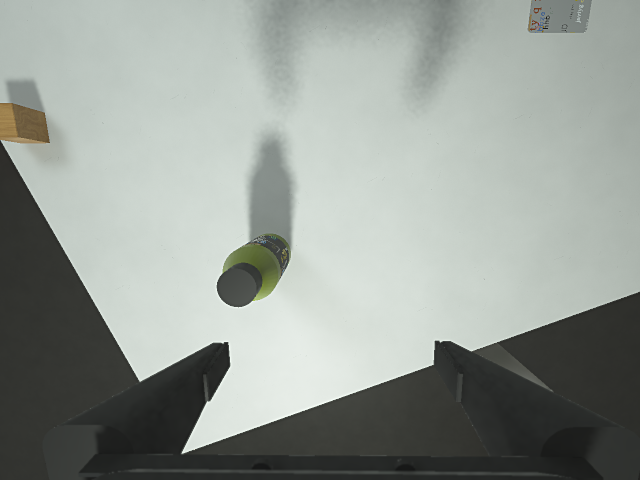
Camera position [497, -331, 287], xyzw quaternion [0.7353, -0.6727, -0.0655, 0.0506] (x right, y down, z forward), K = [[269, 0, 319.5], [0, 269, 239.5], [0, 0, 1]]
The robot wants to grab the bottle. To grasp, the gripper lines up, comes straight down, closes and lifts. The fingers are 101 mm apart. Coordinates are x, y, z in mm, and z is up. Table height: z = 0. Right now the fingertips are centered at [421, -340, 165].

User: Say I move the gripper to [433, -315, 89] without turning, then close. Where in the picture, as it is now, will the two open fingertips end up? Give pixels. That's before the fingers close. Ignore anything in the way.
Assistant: [233, 279] and [364, 278]

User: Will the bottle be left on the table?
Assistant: Yes
